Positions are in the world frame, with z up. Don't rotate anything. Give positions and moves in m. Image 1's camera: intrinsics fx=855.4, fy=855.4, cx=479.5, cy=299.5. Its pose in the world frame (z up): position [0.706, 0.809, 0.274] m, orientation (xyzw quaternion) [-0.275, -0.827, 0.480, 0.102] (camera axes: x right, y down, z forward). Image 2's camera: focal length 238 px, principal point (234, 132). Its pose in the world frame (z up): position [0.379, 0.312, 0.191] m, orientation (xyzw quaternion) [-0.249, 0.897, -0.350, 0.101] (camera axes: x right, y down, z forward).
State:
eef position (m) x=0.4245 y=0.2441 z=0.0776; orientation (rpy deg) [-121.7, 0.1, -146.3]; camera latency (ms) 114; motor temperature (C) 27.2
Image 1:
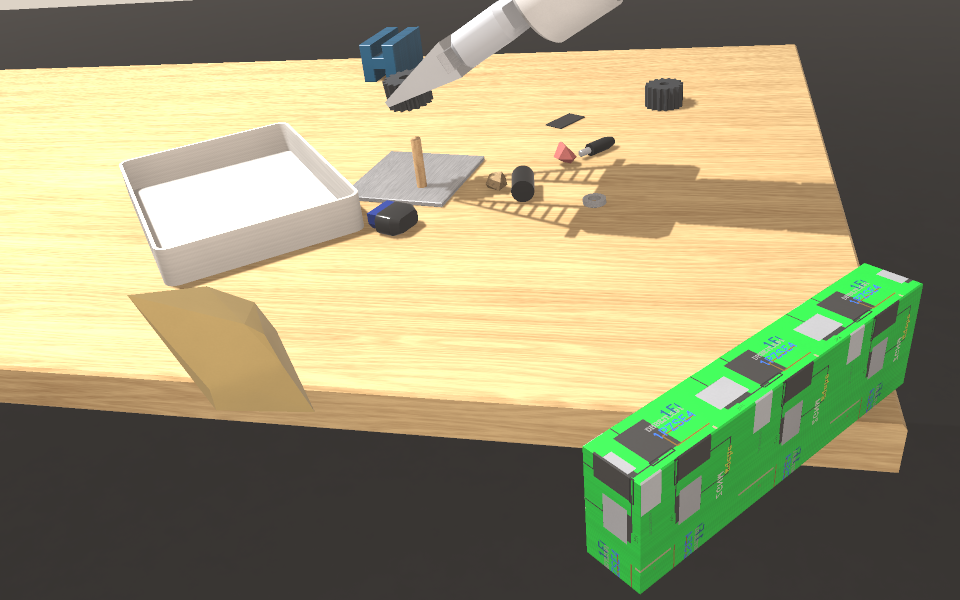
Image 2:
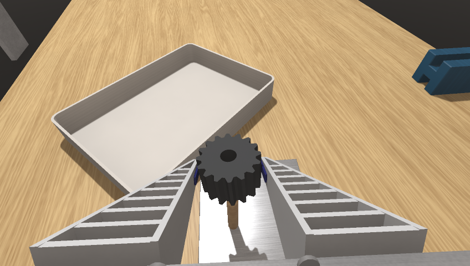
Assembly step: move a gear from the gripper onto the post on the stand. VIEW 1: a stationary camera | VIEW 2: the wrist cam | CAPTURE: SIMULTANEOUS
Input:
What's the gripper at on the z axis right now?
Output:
0.0776
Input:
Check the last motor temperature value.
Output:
27.2 C
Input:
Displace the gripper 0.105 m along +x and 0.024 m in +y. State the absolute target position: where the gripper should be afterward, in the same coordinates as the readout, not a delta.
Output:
x=0.5295 y=0.2681 z=0.0776
